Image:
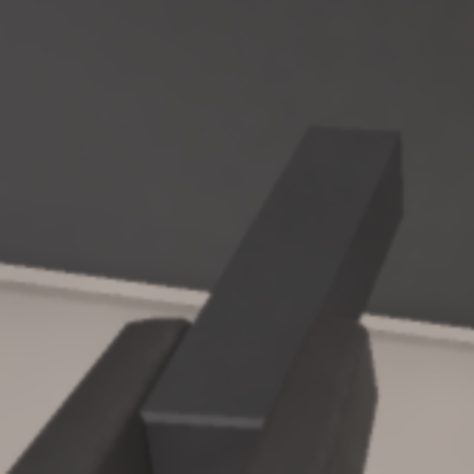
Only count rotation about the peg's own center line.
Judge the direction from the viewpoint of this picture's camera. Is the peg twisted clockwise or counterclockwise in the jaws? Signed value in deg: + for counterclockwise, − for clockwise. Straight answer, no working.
-4

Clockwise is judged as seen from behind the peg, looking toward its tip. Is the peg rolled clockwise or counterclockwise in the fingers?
Clockwise
